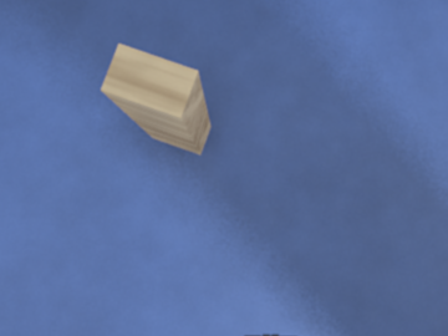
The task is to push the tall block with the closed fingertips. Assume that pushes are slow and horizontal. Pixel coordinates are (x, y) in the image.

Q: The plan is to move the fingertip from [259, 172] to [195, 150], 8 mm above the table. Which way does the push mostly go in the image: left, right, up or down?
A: left

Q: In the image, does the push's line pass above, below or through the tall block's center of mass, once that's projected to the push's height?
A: Below it

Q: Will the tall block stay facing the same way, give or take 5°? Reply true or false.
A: false
